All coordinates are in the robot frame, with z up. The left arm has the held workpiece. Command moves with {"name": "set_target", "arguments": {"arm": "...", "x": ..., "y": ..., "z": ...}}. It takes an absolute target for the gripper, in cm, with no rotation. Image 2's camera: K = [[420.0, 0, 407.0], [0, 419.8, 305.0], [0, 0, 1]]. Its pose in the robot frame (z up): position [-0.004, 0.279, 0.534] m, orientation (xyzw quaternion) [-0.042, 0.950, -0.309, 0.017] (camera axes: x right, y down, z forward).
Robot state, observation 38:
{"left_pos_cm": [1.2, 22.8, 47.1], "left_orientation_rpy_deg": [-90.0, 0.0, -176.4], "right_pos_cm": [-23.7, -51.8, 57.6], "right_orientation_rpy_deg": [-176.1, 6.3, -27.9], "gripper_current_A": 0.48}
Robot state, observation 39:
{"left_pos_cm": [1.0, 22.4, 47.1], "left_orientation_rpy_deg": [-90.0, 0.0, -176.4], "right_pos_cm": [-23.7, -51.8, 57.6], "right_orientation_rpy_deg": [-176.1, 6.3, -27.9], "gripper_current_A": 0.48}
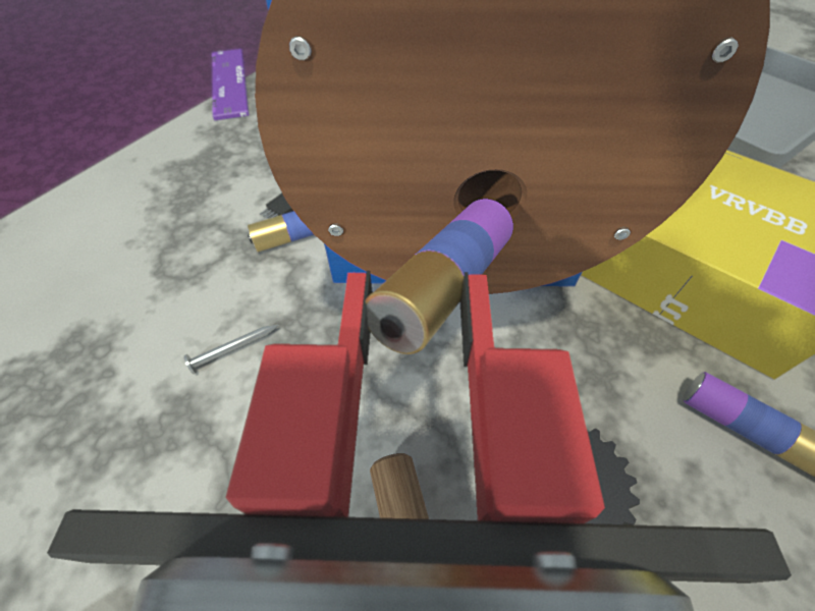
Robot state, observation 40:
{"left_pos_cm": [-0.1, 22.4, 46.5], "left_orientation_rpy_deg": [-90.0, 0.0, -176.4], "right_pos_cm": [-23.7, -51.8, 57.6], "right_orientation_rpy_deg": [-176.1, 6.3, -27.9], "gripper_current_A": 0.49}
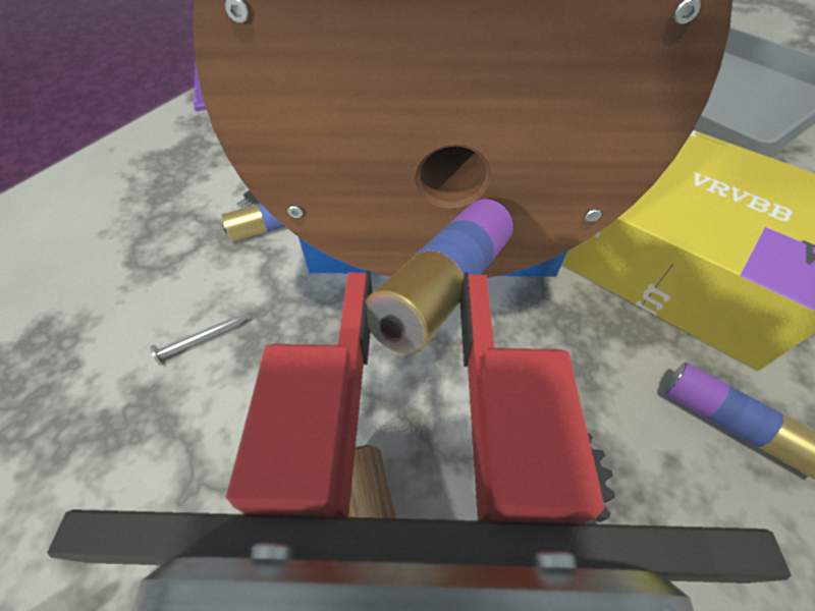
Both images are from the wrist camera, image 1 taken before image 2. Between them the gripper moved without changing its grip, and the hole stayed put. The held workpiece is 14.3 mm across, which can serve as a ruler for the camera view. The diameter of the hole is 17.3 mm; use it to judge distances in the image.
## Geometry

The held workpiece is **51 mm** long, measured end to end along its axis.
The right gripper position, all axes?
[-23.7, -51.8, 57.6]

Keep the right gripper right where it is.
{"name": "set_target", "arguments": {"arm": "right", "x": -23.7, "y": -51.8, "z": 57.6}}
